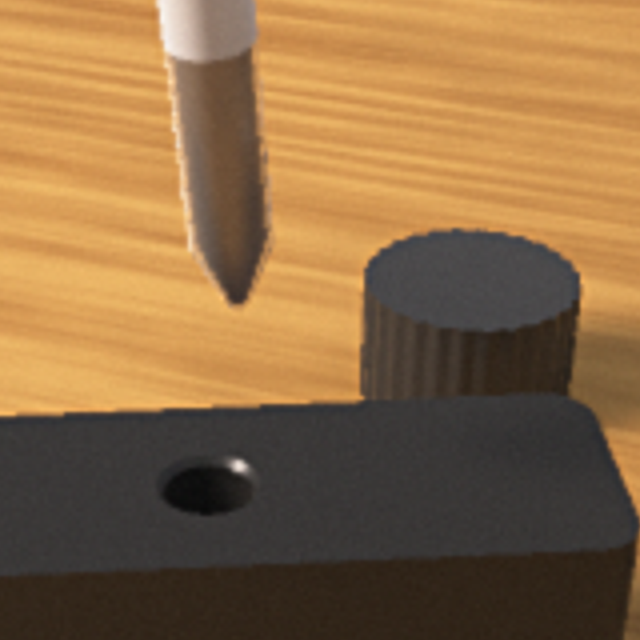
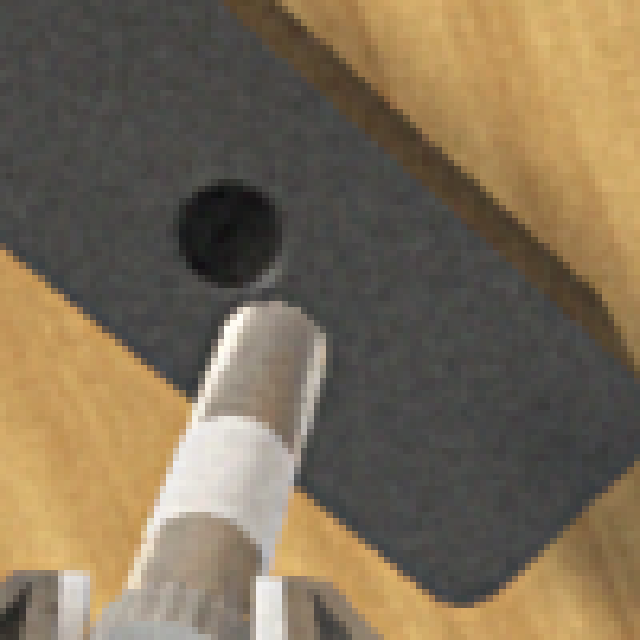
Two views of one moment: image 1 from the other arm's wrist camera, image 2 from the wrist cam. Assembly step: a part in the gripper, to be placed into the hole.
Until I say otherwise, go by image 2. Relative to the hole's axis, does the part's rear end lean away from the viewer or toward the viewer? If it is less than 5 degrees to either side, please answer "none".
none
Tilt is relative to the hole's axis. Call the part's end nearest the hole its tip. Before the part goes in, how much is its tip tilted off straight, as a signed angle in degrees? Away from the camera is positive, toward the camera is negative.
-2°
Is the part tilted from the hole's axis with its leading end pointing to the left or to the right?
right
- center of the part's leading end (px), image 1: (238, 304)
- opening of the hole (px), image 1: (208, 484)
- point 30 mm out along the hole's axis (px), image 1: (204, 278)
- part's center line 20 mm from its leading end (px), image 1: (223, 165)
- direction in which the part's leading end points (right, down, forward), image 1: [0.10, 0.73, 0.68]
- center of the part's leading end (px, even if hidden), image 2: (285, 316)
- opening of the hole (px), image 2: (230, 239)
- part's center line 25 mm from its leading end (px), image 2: (252, 417)
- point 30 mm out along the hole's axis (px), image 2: (234, 330)
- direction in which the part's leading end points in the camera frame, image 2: [0.11, -0.47, 0.88]
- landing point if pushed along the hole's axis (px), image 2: (277, 243)
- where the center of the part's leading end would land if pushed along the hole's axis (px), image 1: (239, 469)
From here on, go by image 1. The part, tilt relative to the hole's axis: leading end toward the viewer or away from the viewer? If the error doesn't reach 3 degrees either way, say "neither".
away
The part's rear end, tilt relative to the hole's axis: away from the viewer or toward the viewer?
toward
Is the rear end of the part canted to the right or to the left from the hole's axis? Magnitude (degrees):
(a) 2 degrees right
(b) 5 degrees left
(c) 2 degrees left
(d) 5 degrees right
b
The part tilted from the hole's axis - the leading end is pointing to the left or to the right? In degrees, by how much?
5 degrees right
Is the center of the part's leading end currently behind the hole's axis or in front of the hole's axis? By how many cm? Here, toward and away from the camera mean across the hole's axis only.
0.34 cm behind
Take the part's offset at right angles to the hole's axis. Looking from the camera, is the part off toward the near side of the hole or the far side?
Far side
